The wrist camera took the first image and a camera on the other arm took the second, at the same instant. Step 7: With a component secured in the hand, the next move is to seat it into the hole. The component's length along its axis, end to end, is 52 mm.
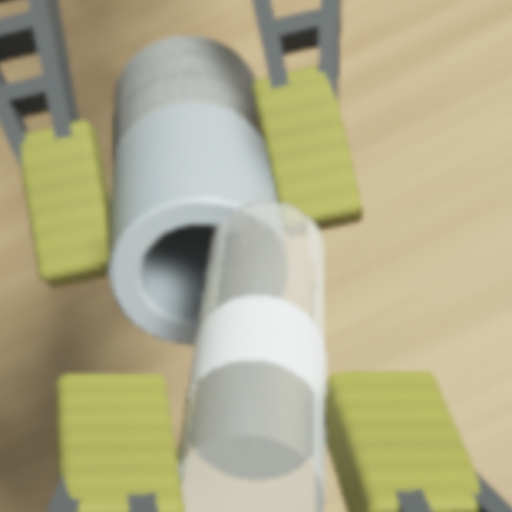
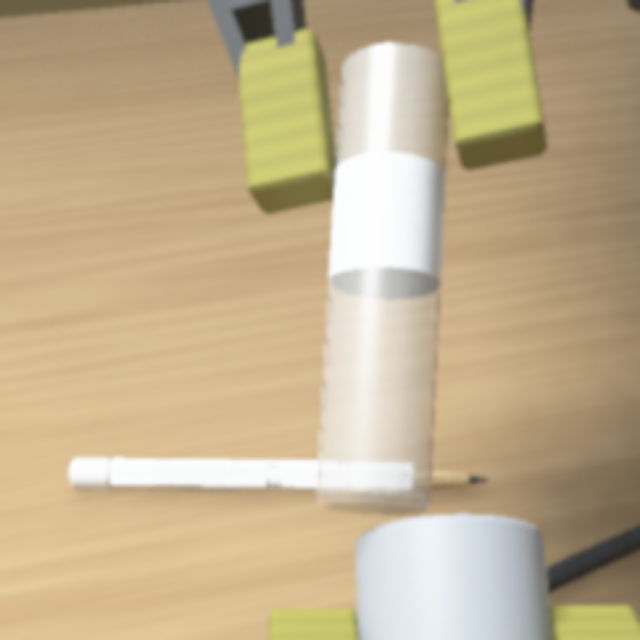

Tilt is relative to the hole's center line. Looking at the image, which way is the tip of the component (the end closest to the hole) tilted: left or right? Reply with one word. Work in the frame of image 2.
left

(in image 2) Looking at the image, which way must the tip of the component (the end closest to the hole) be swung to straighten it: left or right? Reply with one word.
right

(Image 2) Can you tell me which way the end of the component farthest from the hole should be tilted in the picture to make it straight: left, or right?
Left

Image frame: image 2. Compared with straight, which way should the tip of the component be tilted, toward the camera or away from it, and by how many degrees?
Toward the camera, 9°

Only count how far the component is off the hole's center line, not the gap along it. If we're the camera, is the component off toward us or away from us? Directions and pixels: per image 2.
toward us

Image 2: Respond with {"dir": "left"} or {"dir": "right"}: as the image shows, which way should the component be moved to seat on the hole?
{"dir": "right"}

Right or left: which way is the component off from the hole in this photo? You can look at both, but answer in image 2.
It's off to the left.

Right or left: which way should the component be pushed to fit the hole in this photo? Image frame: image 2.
It should be pushed to the right.
